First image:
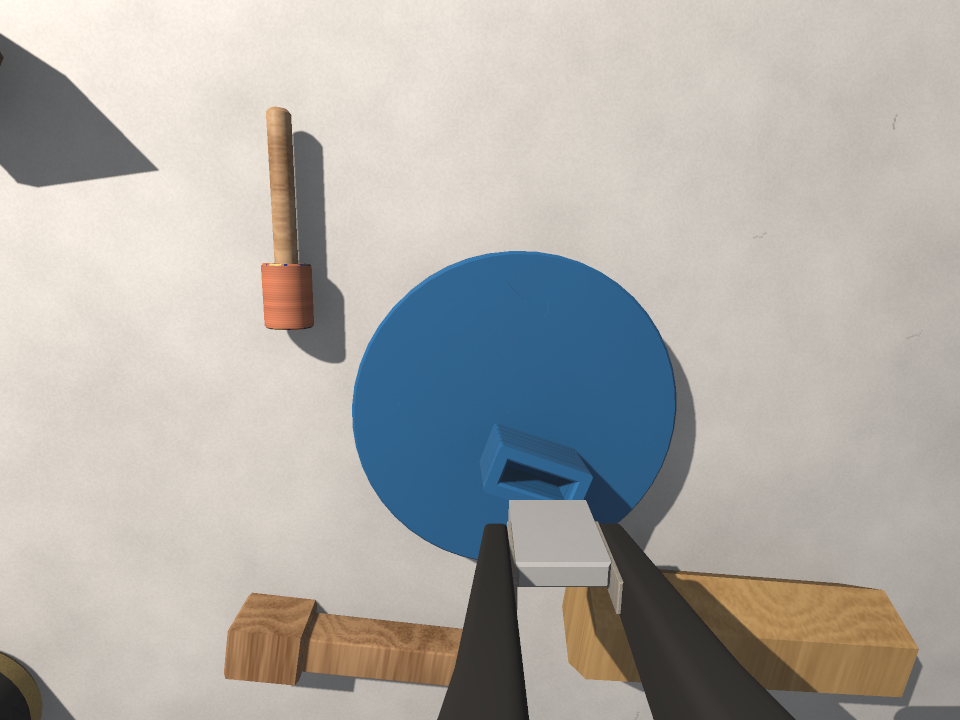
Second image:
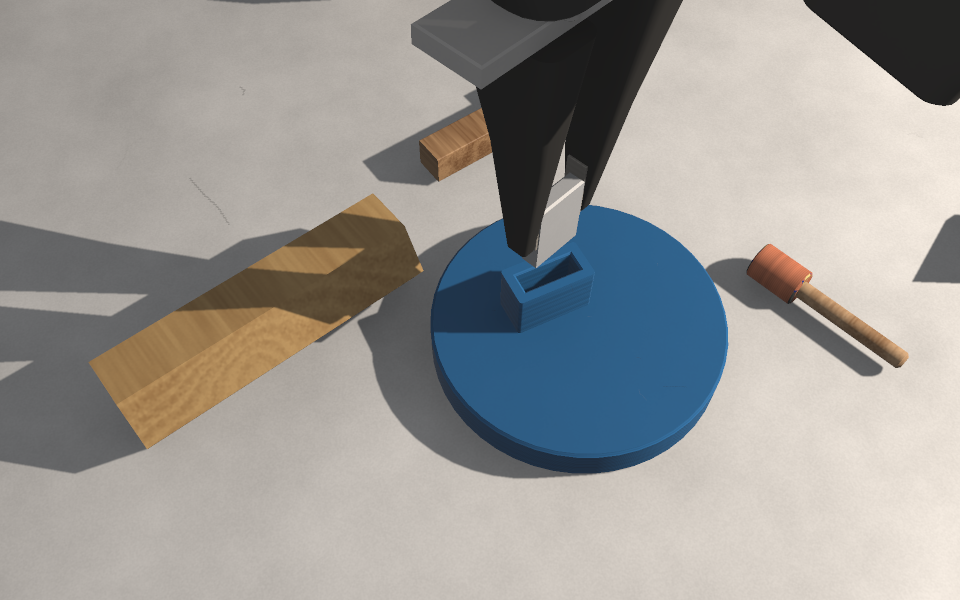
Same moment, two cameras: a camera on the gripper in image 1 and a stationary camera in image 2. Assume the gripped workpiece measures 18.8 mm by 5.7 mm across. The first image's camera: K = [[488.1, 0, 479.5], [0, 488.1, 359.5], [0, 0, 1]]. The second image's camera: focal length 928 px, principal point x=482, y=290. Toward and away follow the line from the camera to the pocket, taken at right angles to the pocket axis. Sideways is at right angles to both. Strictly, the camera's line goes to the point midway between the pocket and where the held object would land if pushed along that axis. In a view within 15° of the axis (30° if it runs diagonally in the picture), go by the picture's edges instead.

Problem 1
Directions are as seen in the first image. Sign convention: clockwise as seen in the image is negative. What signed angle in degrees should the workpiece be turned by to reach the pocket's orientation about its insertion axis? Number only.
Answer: -20
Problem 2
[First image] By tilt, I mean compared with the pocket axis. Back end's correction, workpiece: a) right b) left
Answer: a
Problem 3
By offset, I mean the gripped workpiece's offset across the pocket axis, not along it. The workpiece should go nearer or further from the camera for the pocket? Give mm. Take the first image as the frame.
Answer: Nearer, 0.7 mm.
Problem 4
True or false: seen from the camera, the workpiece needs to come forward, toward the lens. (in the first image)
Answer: True
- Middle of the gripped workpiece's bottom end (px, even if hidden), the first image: x=546, y=509
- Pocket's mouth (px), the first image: x=538, y=483
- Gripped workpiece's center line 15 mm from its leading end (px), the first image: x=555, y=545
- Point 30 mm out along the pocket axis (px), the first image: x=564, y=548
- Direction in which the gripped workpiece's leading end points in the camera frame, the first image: [0.00, -0.23, 0.97]
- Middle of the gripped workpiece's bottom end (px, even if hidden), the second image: x=549, y=247
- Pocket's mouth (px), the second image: x=548, y=272
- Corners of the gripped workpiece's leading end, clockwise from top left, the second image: x=524, y=259, x=561, y=228, x=572, y=236, x=535, y=267
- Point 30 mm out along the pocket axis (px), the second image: x=554, y=213
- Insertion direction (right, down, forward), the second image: [-0.01, 0.55, 0.83]
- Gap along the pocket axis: 12.1 mm
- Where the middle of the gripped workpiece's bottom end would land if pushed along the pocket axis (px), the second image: x=546, y=270
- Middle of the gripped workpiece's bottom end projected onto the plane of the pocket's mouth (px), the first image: x=537, y=486
